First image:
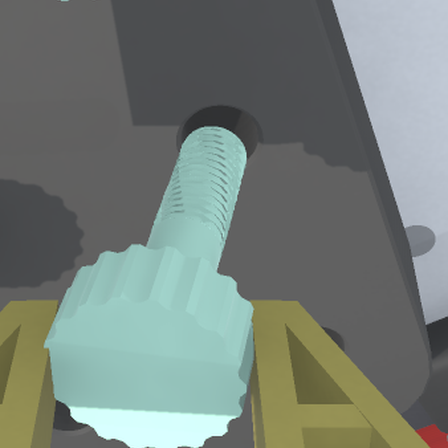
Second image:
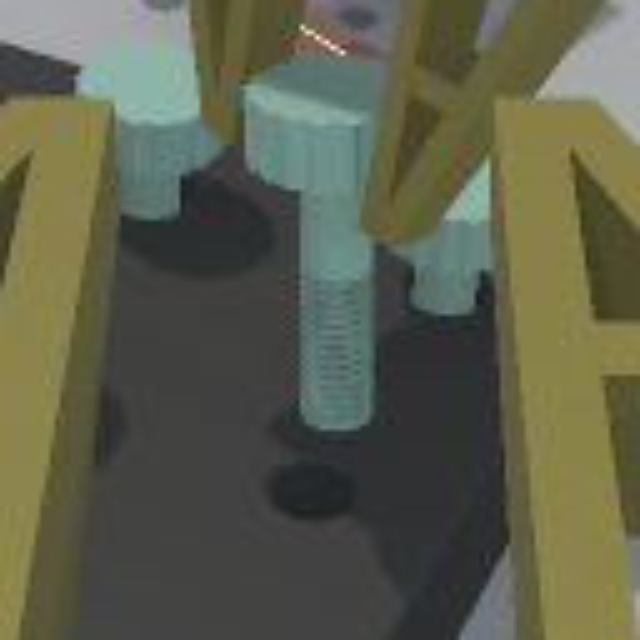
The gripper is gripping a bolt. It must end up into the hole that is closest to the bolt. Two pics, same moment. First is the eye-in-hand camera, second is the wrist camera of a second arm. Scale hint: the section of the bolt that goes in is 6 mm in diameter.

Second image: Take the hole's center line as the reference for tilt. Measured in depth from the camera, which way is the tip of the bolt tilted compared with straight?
Toward the camera

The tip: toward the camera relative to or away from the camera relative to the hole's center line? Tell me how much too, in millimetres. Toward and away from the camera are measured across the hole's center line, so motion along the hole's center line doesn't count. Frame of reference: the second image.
away, 2.6 mm

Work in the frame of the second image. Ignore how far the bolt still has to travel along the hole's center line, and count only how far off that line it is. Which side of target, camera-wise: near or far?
Far.

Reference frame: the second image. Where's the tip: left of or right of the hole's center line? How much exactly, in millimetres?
right, 1.5 mm

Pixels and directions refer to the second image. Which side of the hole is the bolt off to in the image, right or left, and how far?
Right, 1.5 mm
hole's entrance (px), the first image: [219, 141]
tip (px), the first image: [214, 154]
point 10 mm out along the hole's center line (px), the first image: [221, 209]
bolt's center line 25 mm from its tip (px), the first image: [156, 338]
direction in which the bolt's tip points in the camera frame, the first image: [0.19, -0.66, 0.72]
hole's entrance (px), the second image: [312, 487]
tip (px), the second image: [336, 414]
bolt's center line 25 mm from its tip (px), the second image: [336, 139]
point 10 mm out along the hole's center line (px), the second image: [320, 397]
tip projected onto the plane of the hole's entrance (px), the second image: [331, 468]
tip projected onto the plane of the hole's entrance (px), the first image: [213, 114]

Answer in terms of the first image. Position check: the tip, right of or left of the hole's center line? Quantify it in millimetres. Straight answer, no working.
left, 0.5 mm
